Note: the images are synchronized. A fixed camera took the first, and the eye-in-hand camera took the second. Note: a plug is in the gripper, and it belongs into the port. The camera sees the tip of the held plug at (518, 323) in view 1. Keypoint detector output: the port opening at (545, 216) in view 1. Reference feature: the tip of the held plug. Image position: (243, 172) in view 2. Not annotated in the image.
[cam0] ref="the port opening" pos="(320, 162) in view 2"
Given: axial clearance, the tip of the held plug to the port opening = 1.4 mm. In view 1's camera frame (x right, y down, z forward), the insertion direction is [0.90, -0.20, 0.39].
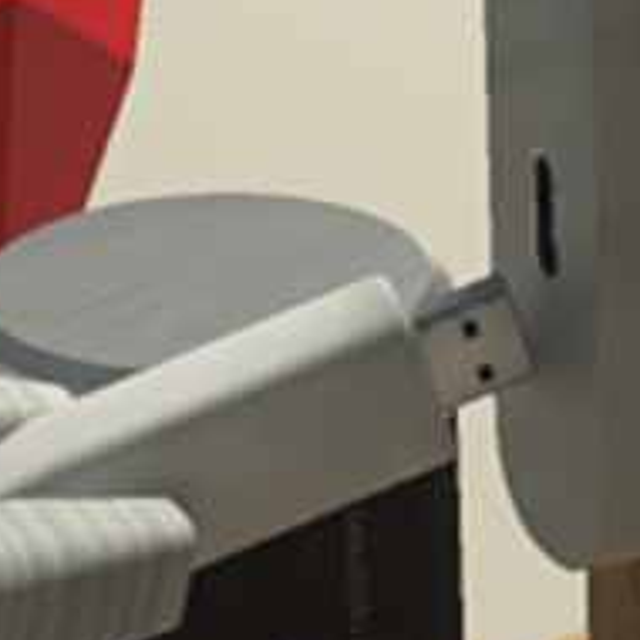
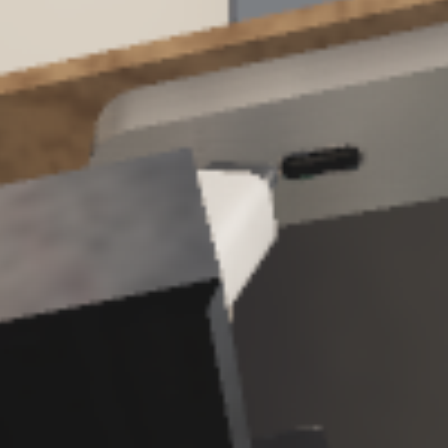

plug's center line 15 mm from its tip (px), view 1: (310, 410)
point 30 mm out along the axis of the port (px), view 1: (120, 304)
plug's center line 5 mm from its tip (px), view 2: (225, 195)
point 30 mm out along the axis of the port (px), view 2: (326, 367)
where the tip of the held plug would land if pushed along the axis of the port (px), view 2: (243, 164)
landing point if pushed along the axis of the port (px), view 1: (537, 318)
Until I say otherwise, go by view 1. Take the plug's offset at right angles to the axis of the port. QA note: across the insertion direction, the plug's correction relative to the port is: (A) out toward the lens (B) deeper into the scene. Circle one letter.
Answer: A
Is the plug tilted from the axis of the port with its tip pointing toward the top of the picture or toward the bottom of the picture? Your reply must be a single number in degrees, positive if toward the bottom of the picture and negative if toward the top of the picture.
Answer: -10.8
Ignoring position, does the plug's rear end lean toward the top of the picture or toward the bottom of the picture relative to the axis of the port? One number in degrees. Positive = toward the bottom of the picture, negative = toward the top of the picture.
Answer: 10.8
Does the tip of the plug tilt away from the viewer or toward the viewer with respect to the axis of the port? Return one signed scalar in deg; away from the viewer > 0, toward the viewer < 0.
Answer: -17.0
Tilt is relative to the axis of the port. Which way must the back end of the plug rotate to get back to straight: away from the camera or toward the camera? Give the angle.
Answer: Toward the camera, 17.0°
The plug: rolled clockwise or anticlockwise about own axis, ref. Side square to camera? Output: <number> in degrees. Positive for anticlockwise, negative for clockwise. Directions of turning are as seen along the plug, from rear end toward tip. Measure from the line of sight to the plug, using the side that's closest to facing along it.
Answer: -33.6
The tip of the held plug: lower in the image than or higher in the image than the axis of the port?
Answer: lower
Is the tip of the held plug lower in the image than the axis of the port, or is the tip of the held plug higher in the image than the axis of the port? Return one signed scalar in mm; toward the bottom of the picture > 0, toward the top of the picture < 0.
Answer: 6
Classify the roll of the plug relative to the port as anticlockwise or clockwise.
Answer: clockwise
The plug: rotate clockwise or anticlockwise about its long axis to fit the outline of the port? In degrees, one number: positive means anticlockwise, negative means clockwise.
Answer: 5.1
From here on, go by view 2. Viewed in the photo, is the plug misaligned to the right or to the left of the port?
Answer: Left
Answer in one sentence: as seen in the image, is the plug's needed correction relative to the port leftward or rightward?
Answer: Its needed correction is rightward.
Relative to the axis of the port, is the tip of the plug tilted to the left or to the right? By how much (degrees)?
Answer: right, 19.0 deg
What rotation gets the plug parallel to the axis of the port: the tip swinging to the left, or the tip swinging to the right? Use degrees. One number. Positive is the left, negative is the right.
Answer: 19.0
